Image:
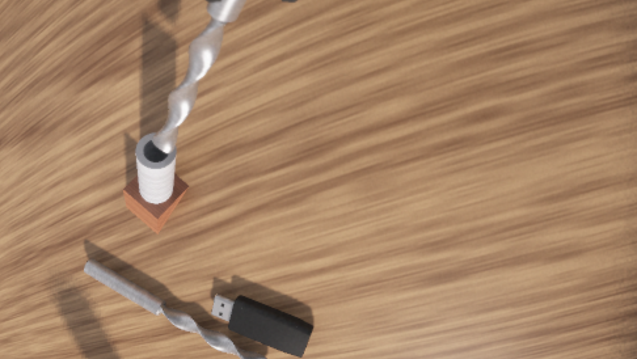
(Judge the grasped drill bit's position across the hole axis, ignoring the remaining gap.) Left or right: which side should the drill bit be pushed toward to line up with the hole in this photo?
left

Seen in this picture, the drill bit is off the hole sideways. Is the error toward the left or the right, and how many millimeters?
Toward the right, 1.4 mm

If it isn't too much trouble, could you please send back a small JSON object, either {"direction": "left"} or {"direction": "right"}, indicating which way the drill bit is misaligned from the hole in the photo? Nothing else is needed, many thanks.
{"direction": "right"}

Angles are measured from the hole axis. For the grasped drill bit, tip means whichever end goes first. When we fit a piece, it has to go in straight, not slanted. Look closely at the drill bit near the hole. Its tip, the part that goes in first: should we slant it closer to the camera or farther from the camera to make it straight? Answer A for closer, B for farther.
B

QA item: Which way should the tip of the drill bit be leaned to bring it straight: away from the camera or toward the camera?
The tip should be leaned 12° away from the camera.

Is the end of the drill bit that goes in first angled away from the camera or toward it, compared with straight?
toward

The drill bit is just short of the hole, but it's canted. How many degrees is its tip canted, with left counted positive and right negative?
+13°

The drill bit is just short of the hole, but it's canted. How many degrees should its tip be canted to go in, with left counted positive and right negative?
-13°
